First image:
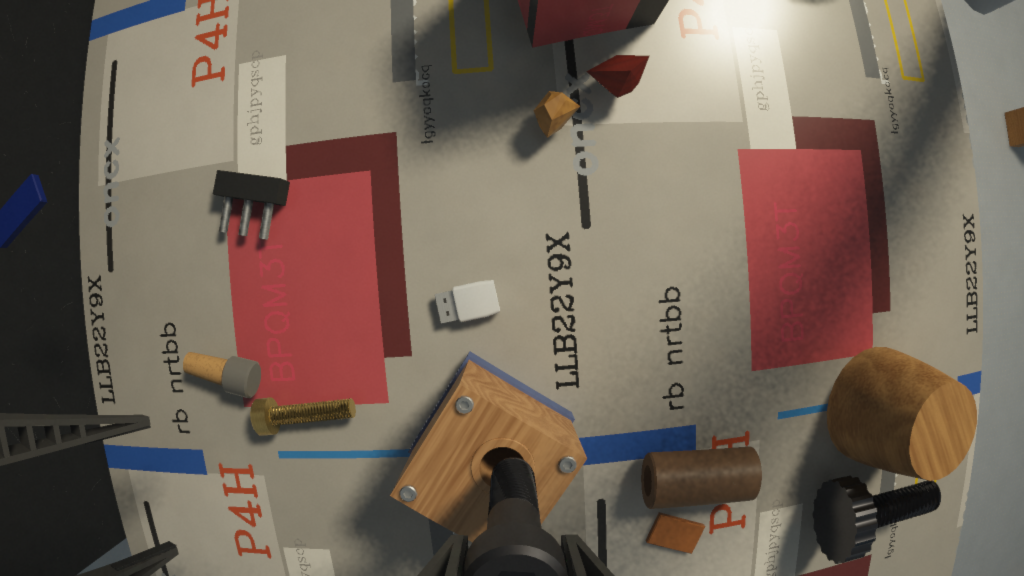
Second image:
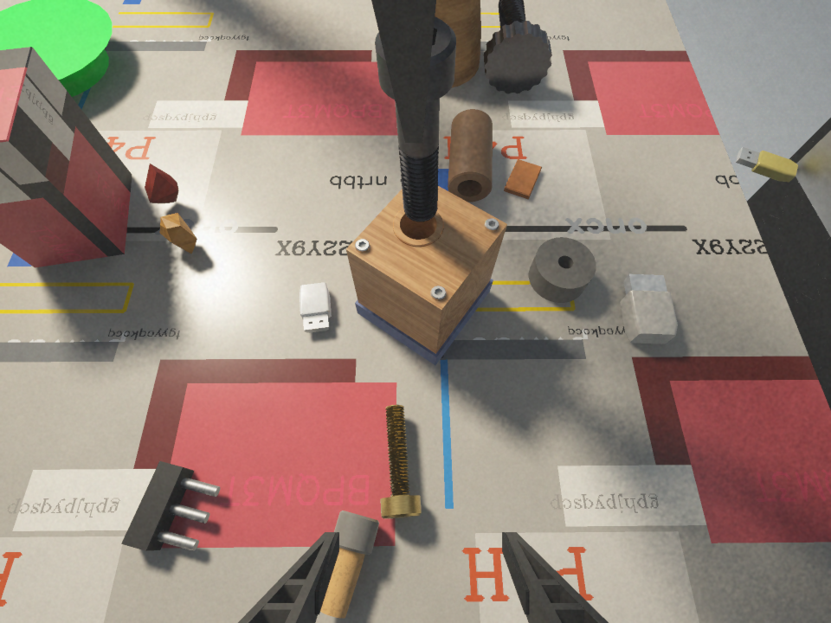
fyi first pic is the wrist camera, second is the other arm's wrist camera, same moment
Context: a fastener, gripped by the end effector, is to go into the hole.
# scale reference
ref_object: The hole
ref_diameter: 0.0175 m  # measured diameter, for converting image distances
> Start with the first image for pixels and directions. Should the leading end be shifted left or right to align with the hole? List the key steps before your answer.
Leading end at (512, 476), hole at (502, 468)
Gap along the axis ≈ 6.6 mm
Pushed straight in, it lands at (512, 470)
Its miss has a component of 10.0 px right
Scale that way ≈ 2.68 px/mm
Offset = 10.0 / 2.68 = 3.7 mm
So: left

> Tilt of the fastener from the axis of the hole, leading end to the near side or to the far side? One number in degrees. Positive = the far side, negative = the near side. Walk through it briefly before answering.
If it were straight, the fastener would be seen about 22° from end-on
It's seen about 20° from end-on
Its rear end leans 22 - 20 = 2° to the near side, so its leading end points to the far side
So: 2

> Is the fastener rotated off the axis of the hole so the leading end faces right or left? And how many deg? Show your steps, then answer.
Leading end at (512, 476)
50 mm back along its center line: (514, 535)
If it were straight, that would be at (515, 540)
The difference has a component of 1.1 px left
At about 3.59 px/mm, that's 1.1 / 3.59 = 0.3 mm
Its rear end leans asin(0.3 / 50) = 0° that way
So: 0°

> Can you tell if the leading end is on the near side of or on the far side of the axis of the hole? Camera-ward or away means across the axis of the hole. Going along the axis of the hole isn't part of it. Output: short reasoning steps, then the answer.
The first image: leading end at (512, 476), hole at (502, 468)
The second image: leading end at (420, 209), hole at (418, 224)
Let g be the gap along the axis, d the offset away from the first image's camera, and s the offset to the right in the first image
s ≈ 3.7 mm
In the first image it looks 3.0 mm out along the axis: 0.35 g + 0.93 d - 0.02 s = 3.0
In the second image it looks 6.9 mm out along the axis: 0.6 g - 0.03 d + 0.8 s = 6.9
Solving: g = 6.6 mm, d = 0.8 mm
So: far side
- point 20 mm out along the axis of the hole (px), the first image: (502, 489)
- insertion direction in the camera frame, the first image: [-0.01, -0.03, 1.00]
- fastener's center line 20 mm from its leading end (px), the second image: (419, 179)
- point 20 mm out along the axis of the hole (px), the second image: (418, 196)
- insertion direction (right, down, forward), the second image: [-0.01, 0.43, 0.90]
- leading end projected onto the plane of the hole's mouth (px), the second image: (420, 217)

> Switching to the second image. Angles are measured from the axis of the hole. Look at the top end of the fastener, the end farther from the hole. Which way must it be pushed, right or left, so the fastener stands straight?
Right

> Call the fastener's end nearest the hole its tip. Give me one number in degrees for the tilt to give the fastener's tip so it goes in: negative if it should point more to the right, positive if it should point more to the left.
+2°
